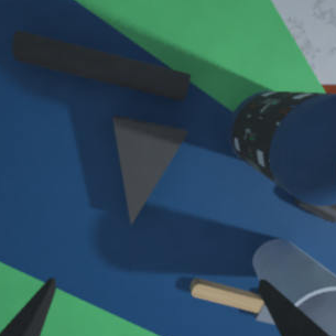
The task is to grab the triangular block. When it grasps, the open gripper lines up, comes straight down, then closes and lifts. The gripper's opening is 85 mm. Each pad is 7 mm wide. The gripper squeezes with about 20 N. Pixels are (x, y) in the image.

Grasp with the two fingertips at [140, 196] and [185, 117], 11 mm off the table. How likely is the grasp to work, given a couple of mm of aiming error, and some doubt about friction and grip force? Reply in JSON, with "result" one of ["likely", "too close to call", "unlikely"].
{"result": "unlikely"}
